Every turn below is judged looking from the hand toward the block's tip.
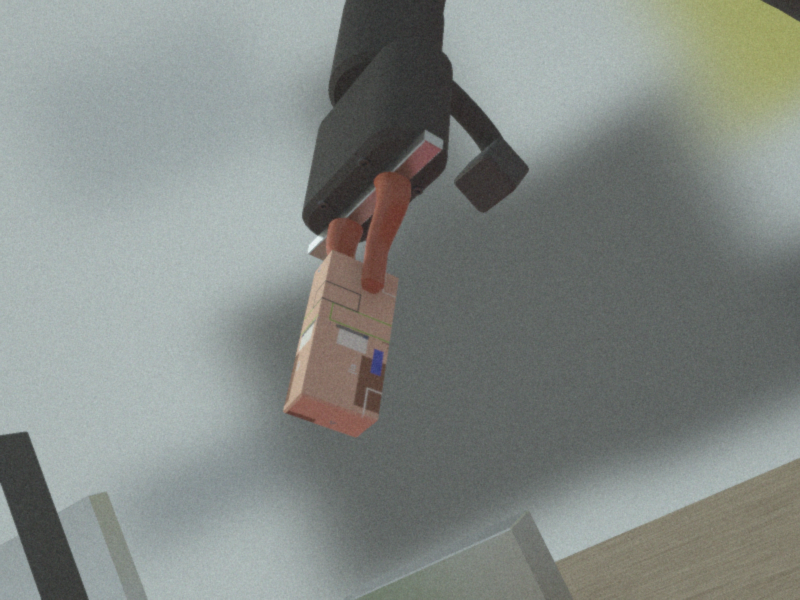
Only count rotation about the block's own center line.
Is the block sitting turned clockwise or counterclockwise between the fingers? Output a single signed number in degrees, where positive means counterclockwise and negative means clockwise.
-6
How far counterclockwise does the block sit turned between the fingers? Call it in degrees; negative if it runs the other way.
-6
